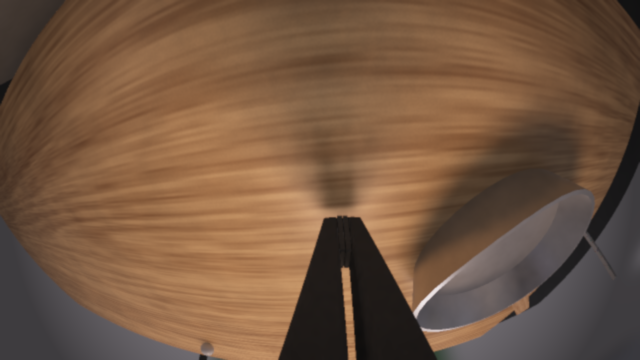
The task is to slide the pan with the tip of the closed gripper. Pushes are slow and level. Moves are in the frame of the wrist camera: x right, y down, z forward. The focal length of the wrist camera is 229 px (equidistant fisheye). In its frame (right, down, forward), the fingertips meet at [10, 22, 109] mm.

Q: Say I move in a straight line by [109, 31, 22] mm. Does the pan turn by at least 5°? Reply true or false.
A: false
